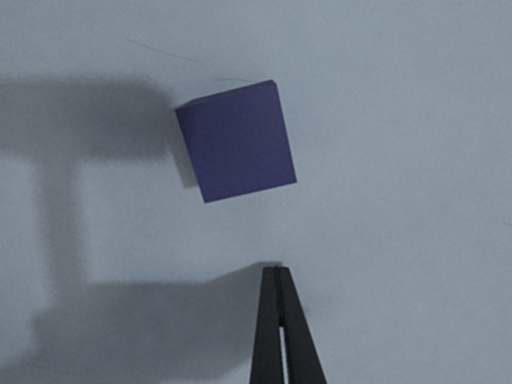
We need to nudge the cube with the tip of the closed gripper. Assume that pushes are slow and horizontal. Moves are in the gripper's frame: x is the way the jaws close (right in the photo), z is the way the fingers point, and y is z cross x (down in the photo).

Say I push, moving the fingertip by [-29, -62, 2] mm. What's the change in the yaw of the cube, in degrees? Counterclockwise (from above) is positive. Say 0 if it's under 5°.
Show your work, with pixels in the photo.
The push goes from [275, 270] to [210, 144].
In the photo, it goes mostly up.
The center of mass is at [240, 137]. Projected to the push's height, it's at [241, 132].
The push's line passes left of the center of mass.
Pushing up, left of the center of mass, turns it clockwise.
Answer: -34

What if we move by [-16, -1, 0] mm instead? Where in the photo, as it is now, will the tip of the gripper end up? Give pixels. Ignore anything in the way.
[243, 268]
